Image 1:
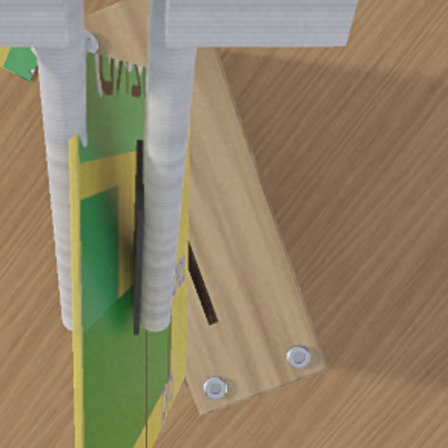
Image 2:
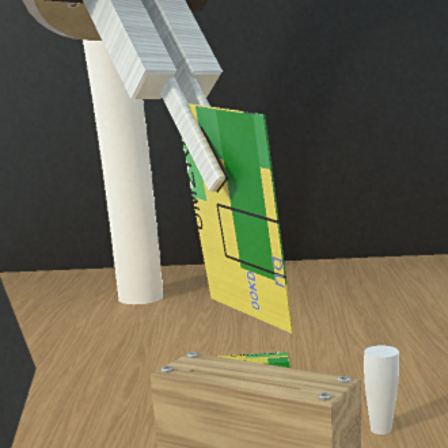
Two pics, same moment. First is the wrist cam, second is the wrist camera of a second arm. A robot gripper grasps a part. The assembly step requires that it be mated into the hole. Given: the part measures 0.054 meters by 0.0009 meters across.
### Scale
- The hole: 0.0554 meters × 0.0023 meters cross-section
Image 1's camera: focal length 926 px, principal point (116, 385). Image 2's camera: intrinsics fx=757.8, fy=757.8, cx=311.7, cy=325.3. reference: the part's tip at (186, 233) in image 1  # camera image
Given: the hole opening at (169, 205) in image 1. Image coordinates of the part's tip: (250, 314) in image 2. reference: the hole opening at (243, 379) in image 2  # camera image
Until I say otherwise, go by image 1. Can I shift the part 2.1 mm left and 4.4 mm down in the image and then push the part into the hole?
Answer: No. That move goes the wrong way. Swing the part's tail end 9.9° right and 4.1° up in the image, pivoting on its tip. Turn it 21.3° counterclockwise, as seen from its tail end. Move the part 2.1 mm left and 4.4 mm up in the image. Then guide it straight in.
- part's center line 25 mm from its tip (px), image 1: (166, 252)
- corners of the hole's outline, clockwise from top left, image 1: (118, 82), (128, 78), (218, 321), (208, 325)
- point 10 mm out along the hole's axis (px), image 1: (171, 206)
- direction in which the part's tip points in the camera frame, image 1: [0.19, -0.28, 0.94]
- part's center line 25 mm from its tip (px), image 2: (241, 260)
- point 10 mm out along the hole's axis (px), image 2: (242, 357)
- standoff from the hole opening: 29.9 mm
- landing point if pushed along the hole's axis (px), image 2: (253, 380)
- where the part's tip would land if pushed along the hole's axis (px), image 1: (179, 225)
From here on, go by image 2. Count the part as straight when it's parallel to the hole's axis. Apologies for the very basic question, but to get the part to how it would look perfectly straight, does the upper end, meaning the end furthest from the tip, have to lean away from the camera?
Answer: Yes
